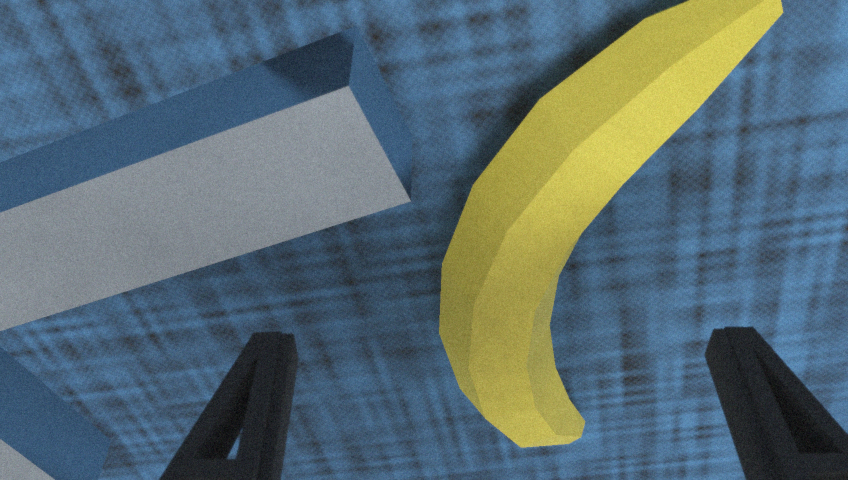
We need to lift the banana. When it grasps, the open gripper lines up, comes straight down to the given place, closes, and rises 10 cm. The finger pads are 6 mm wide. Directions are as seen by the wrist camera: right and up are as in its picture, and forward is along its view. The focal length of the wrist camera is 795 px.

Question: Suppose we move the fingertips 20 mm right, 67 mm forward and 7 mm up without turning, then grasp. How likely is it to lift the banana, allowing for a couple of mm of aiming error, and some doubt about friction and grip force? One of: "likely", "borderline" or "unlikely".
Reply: borderline

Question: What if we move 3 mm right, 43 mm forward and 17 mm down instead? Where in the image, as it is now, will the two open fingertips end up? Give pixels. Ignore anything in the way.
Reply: [344, 402] and [645, 399]

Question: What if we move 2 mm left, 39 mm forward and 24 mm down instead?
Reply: [318, 440] and [627, 437]

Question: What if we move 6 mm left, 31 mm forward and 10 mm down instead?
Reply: [289, 375] and [614, 372]

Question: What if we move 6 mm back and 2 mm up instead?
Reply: [290, 335] and [721, 330]

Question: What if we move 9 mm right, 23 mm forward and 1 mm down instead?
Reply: [368, 334] and [712, 330]

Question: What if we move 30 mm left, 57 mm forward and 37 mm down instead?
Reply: [202, 478] and [480, 476]
